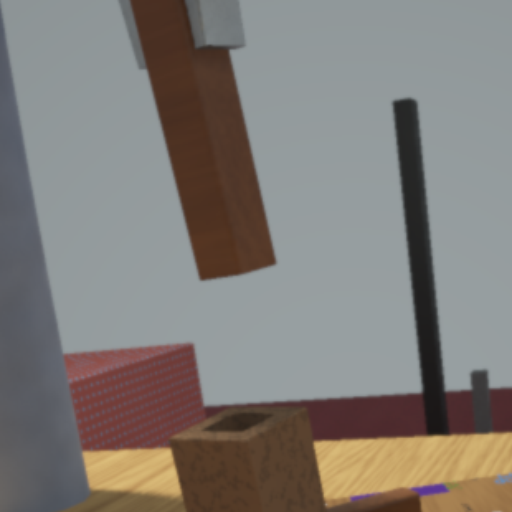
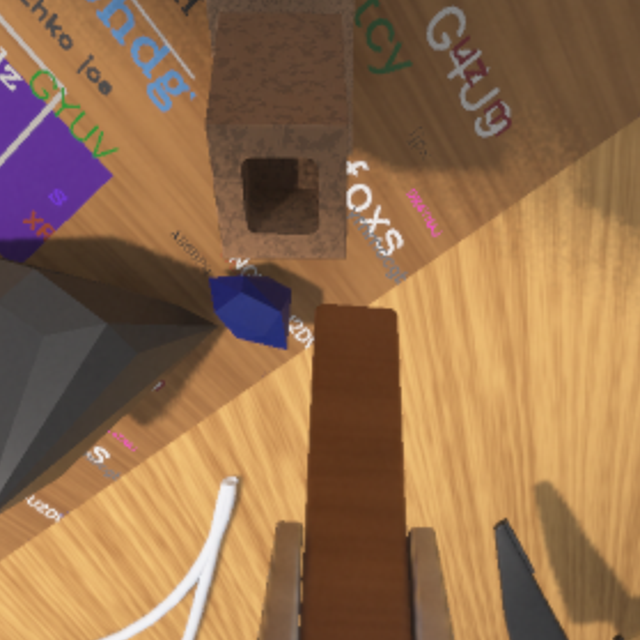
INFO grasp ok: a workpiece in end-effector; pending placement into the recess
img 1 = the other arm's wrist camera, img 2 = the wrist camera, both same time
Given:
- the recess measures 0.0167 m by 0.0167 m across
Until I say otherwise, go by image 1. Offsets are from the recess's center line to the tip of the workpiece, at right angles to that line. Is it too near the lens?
Yes

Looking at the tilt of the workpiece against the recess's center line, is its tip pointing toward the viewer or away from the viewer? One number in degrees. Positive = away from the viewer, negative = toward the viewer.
-1

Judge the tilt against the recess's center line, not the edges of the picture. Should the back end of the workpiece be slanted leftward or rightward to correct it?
It should be slanted rightward.

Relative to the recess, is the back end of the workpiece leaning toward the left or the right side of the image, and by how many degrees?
Toward the left side, 2 degrees

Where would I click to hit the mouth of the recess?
(238, 422)

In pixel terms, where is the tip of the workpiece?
(238, 272)

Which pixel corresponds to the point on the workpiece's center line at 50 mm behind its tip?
(191, 71)

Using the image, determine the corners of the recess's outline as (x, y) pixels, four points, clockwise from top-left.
(198, 431), (234, 413), (277, 413), (243, 432)

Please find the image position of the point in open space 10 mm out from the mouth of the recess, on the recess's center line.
(231, 389)

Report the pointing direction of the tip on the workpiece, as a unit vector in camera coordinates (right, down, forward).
[0.20, 0.94, 0.29]

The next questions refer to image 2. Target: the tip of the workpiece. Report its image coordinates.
(353, 341)

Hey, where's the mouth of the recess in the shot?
(281, 197)

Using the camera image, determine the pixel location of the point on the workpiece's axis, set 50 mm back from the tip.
(353, 543)

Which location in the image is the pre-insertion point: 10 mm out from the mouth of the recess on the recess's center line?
(280, 224)

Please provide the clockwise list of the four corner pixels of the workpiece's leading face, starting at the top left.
(314, 302), (399, 308), (389, 376), (312, 371)

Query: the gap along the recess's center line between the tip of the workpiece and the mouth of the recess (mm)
43.4 mm

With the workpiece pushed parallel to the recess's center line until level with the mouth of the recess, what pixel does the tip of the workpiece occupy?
(347, 214)

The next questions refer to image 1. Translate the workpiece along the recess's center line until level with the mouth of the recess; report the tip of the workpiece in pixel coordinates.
(270, 427)
